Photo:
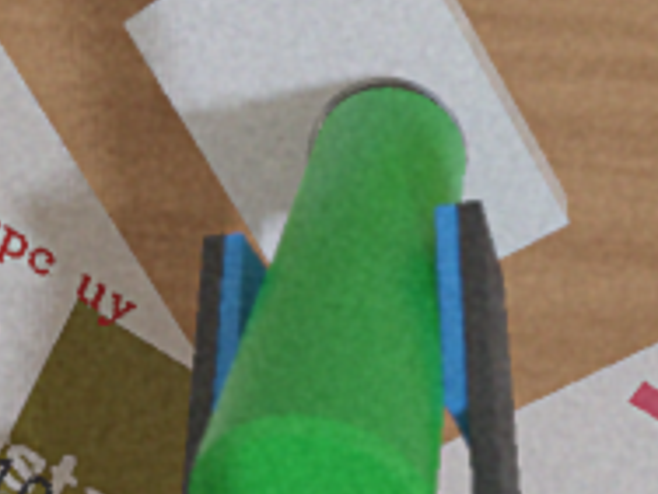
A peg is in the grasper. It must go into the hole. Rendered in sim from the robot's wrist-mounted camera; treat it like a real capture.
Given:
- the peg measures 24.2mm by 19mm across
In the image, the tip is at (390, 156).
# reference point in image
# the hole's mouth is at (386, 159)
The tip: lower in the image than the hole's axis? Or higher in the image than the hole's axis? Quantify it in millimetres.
Higher, 1 mm
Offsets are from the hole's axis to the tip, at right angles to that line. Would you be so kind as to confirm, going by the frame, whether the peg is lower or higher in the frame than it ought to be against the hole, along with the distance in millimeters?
Higher, 1 mm
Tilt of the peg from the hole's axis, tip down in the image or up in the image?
Up
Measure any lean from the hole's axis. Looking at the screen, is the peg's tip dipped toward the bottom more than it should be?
No
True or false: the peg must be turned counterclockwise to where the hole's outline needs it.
True
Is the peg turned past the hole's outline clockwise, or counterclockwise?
clockwise
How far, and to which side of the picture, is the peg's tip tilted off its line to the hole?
2° to the left
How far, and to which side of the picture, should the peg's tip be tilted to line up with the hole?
2° to the right
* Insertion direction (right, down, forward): [0.18, -0.26, 0.95]
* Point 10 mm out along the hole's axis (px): (376, 169)
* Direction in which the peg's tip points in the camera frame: [0.13, -0.53, 0.84]
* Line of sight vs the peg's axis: 27 degrees
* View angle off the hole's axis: 12 degrees
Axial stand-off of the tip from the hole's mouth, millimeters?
Unclear when looking along the axis: probably 0 to 14 mm. A side view would help.
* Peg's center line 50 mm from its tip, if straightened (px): (327, 222)
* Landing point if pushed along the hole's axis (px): (392, 154)
